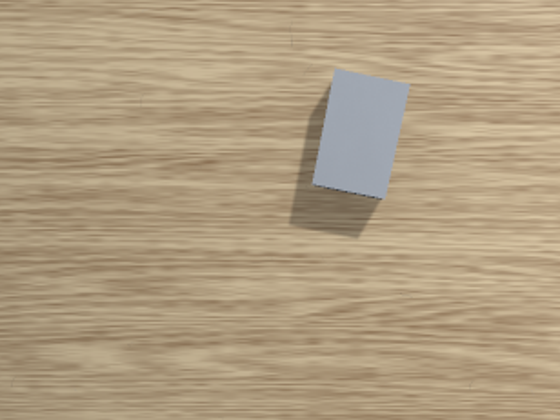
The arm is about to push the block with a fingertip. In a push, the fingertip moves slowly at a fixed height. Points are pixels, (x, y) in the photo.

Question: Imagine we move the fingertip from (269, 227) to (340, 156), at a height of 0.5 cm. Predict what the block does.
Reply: It slides along with almost no turn.
